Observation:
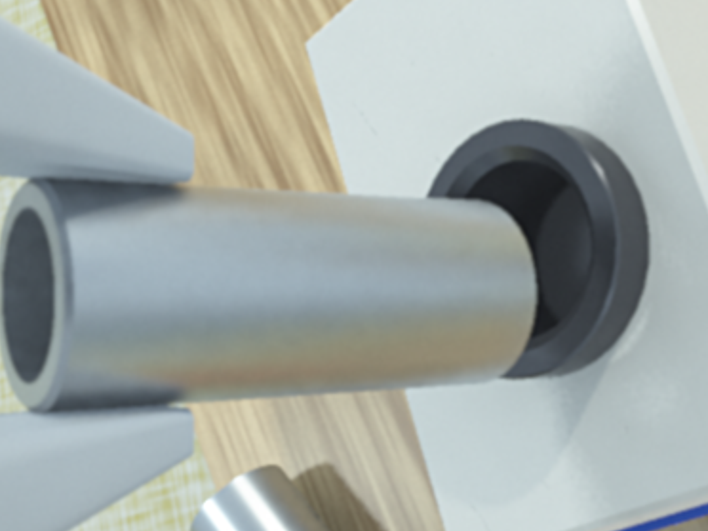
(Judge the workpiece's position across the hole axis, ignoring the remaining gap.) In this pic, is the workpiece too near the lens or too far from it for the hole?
Too near
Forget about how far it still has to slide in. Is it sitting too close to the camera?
Yes
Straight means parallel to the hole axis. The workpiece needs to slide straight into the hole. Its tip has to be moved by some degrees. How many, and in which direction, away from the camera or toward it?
9 degrees, away from the camera.
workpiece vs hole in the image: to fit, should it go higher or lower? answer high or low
high
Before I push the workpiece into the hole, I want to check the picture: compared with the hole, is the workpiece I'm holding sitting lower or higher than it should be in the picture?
lower
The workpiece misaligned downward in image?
Yes
